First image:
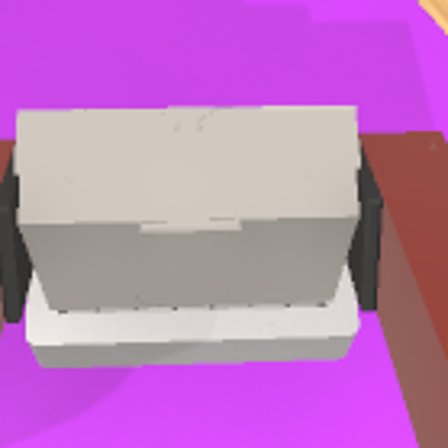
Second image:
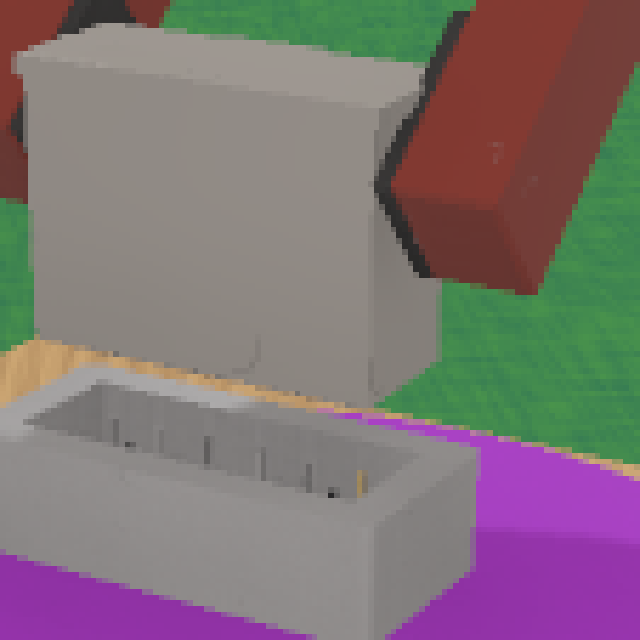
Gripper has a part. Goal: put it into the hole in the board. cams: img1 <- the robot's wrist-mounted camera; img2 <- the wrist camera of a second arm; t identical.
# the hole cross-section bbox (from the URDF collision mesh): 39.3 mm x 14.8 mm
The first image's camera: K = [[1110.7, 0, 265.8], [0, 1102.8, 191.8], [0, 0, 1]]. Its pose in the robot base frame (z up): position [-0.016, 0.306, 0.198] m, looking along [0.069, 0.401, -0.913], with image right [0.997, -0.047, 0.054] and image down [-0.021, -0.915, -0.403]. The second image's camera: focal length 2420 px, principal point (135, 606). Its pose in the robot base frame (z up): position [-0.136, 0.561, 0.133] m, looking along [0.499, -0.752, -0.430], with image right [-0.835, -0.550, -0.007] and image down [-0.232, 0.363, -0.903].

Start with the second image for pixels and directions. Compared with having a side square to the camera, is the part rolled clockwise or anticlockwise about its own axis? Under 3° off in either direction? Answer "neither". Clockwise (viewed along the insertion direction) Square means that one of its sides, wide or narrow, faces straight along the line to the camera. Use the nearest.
clockwise

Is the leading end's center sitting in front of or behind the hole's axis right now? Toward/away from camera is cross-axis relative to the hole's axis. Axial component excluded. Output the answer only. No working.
behind

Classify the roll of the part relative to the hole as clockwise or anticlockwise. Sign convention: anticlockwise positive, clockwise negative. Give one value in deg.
0

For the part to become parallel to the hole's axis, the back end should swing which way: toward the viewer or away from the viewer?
away

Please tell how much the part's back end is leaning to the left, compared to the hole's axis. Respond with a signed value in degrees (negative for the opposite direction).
+1

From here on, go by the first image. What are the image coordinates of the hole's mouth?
(192, 263)

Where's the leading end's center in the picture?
(191, 259)

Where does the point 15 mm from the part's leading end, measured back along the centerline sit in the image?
(190, 215)

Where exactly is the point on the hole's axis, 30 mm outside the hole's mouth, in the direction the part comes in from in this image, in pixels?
(190, 181)

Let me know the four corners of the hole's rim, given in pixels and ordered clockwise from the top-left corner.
(60, 221), (319, 215), (326, 306), (58, 314)

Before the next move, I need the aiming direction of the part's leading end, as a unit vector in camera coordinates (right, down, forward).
[-0.05, 0.44, 0.90]

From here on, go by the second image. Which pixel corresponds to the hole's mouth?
(218, 438)

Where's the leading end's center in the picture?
(233, 351)

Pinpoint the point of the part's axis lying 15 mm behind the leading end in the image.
(232, 209)

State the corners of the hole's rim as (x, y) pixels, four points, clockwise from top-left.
(21, 423), (100, 381), (423, 454), (352, 502)

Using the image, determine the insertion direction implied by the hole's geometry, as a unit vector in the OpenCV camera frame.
[0.01, 0.90, 0.43]

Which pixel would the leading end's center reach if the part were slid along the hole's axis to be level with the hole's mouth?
(232, 431)

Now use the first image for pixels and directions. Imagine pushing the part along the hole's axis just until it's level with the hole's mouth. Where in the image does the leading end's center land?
(192, 279)
